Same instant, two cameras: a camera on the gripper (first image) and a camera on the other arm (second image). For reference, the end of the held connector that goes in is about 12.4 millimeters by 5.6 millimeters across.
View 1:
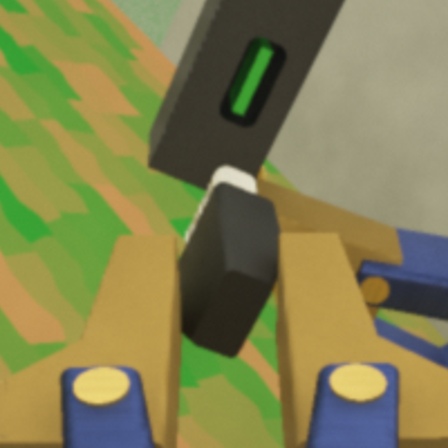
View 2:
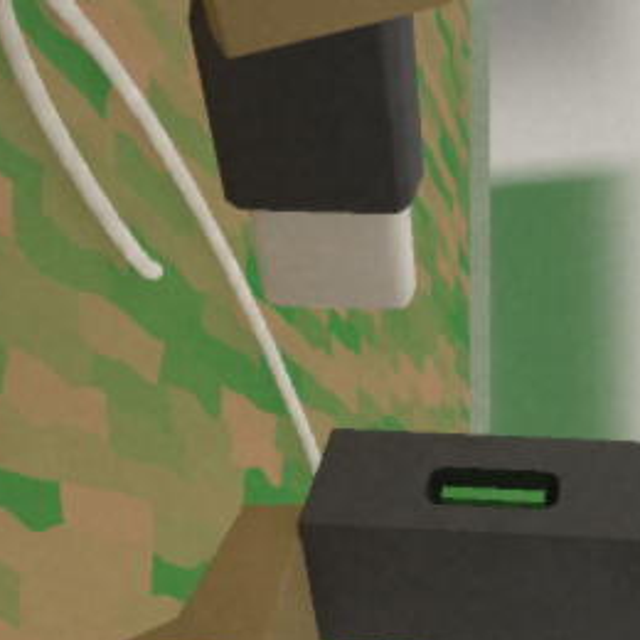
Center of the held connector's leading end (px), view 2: [341, 293]
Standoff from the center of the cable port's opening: 19.5 mm
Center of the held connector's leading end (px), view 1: [219, 211]
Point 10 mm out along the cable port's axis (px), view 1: [258, 105]
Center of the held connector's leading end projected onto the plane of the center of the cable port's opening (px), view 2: [366, 478]
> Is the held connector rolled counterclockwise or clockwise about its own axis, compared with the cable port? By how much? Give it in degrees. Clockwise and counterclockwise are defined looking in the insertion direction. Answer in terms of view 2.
0°
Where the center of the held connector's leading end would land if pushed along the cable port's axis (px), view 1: [213, 158]
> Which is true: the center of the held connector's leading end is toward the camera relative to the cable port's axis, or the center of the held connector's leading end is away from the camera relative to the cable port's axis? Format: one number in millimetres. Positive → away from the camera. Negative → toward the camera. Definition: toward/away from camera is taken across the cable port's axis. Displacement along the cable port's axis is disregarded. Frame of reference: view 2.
3.0
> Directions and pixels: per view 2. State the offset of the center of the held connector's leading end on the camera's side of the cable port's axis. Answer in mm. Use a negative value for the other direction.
-3.0
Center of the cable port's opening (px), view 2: [492, 487]
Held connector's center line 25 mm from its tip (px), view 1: [230, 303]
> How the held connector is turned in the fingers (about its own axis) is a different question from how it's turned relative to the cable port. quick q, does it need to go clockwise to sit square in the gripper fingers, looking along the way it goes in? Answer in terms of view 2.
no
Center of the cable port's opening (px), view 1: [252, 83]
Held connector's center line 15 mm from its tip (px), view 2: [315, 107]
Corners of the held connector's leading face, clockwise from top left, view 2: [277, 275], [418, 279], [408, 312], [260, 306]
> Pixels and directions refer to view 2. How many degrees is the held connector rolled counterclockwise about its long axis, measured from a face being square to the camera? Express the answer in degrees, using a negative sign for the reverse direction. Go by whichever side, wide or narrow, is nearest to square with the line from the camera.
-16
